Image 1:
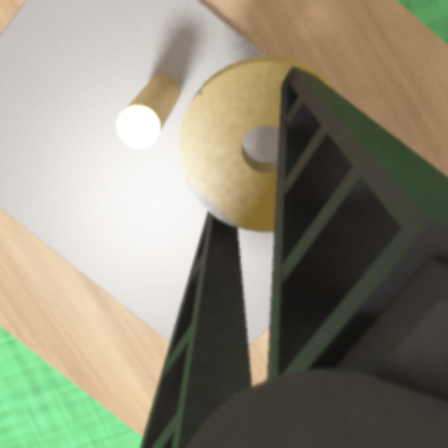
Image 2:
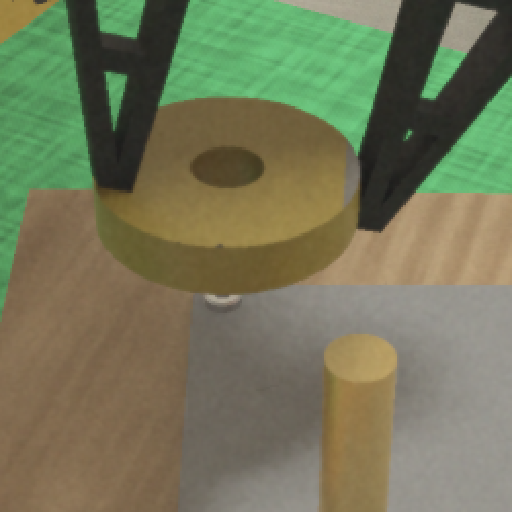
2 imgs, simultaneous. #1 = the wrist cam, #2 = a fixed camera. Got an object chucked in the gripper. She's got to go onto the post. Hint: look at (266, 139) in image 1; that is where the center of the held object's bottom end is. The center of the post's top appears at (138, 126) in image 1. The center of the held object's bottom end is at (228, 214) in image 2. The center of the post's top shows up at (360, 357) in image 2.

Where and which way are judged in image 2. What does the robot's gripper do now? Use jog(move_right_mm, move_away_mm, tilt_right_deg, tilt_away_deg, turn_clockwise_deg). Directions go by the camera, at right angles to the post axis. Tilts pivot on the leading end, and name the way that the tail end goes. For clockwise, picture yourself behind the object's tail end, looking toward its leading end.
jog(18.5, -23.1, 0, 0, 0)
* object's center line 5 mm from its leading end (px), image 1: (266, 145)
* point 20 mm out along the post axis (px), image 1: (122, 149)
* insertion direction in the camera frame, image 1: [0.11, -0.24, 0.97]
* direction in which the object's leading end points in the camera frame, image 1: [0.10, -0.24, 0.96]
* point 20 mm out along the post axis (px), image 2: (366, 238)
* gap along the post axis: 6.5 mm
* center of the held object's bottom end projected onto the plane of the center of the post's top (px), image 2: (228, 251)
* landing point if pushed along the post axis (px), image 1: (266, 132)
